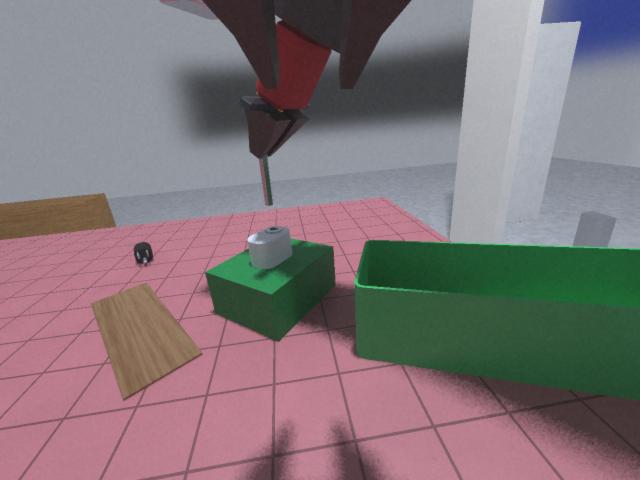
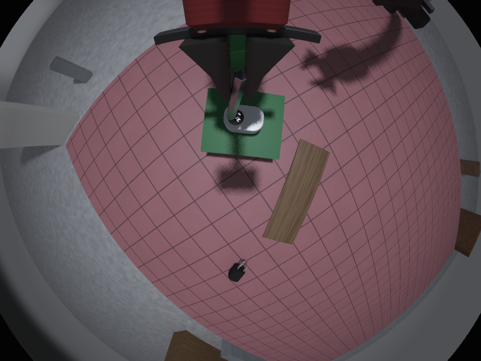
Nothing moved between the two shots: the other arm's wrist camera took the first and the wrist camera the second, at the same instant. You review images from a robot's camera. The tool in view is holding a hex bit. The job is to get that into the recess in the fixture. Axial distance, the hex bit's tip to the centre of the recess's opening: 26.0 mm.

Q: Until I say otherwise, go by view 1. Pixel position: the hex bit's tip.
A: (269, 204)

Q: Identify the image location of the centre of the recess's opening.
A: (273, 228)

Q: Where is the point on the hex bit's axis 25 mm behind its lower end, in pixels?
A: (266, 182)

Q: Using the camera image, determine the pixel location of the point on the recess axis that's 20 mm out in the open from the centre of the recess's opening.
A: (271, 211)

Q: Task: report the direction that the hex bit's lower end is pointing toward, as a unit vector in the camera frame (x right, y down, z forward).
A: [0.04, 0.86, 0.52]

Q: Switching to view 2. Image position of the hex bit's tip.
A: (230, 116)

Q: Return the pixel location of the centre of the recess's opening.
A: (235, 117)

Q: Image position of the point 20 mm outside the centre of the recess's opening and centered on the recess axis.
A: (235, 113)

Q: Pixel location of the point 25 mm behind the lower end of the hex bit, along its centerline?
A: (232, 107)

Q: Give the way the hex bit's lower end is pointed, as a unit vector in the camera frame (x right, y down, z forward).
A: [-0.13, -0.04, 0.99]

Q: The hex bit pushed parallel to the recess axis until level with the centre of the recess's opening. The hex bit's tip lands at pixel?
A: (231, 121)

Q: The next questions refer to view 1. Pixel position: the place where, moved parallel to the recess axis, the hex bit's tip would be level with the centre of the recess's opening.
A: (272, 226)

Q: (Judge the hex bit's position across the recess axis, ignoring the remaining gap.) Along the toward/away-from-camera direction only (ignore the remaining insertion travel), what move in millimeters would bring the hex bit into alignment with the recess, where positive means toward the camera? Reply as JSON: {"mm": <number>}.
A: {"mm": 6.4}

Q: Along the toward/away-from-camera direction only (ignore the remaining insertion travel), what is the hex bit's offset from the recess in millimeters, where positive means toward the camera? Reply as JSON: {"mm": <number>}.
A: {"mm": -6.4}

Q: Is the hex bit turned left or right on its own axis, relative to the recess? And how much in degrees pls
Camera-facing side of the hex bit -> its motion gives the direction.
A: Hard to tell from this view: somewhere between 13° left and 17° right. I'd look again from closer, or from another side.

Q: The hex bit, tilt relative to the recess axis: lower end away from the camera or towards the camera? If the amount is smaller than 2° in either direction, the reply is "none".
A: away

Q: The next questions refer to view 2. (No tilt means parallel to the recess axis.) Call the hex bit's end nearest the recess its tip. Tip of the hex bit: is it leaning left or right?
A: Left.

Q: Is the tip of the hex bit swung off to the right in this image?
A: No.
